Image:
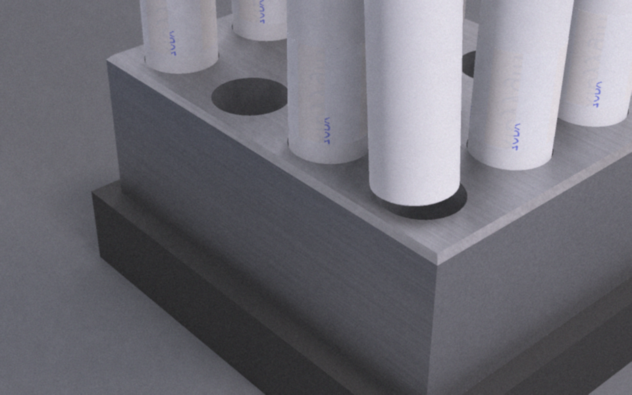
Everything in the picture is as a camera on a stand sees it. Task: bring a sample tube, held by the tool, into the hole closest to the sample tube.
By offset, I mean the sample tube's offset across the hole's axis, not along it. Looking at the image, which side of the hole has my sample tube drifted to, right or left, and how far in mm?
Left, 2 mm
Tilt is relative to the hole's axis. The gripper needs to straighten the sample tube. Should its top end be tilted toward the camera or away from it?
toward
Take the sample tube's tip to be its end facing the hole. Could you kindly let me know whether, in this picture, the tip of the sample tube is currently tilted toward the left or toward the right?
The tip is tilted toward the right.
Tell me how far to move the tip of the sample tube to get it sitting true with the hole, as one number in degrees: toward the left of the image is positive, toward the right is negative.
3°
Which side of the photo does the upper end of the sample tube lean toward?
The left.
